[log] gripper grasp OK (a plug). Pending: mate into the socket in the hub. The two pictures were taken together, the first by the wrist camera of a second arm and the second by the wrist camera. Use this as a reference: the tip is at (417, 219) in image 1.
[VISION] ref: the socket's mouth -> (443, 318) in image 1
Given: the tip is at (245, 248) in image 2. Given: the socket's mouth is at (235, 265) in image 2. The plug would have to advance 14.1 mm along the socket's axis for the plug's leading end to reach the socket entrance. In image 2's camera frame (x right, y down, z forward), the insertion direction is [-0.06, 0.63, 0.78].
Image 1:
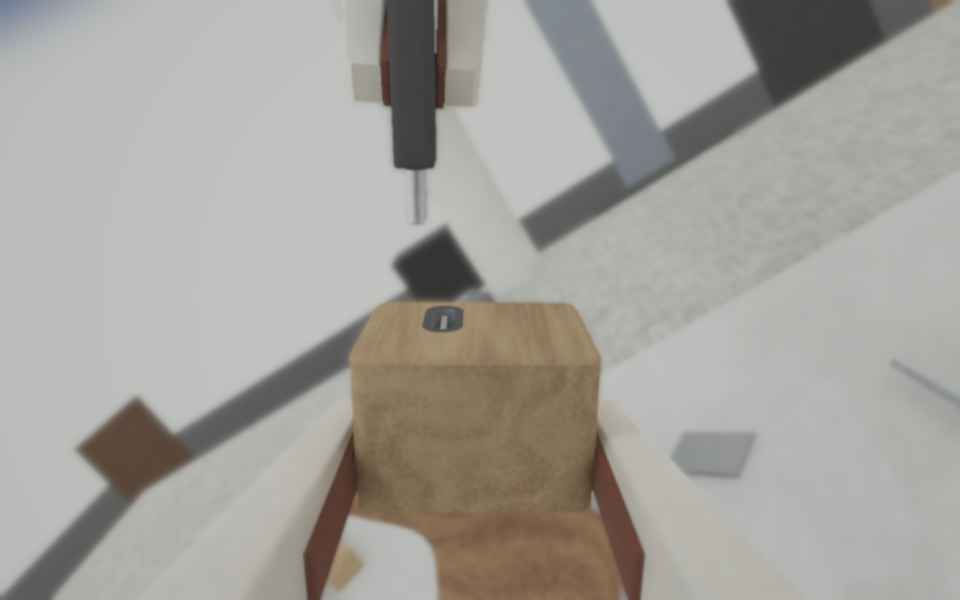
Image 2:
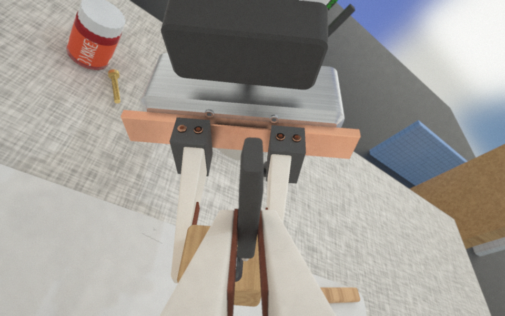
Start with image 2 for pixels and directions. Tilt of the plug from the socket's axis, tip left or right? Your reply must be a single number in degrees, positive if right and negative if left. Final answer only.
0
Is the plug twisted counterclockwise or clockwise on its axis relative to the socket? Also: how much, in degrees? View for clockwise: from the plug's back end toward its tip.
Counterclockwise, 3 degrees
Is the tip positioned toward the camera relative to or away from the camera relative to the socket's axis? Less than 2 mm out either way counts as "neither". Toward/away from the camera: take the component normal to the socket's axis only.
neither
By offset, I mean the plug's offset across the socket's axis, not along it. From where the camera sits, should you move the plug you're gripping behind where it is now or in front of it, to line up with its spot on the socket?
In front
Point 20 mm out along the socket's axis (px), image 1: (441, 173)
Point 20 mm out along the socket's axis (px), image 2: (235, 242)
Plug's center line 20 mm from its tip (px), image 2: (247, 220)
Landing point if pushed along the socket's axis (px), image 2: (244, 264)
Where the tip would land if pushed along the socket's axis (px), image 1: (420, 320)
